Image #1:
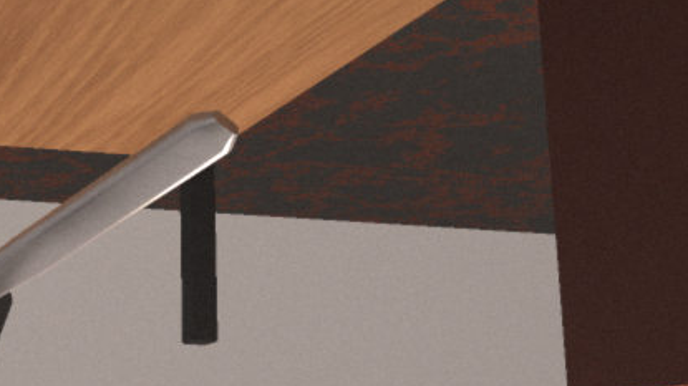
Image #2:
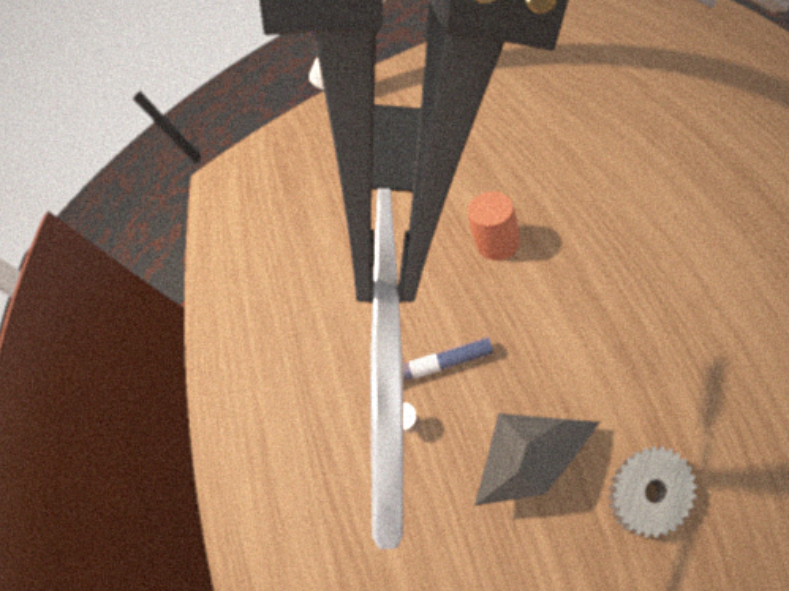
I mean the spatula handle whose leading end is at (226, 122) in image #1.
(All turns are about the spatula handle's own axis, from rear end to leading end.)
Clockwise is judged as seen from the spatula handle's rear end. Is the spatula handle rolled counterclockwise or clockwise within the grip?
Counterclockwise

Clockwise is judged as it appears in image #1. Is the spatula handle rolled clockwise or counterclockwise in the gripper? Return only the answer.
Clockwise
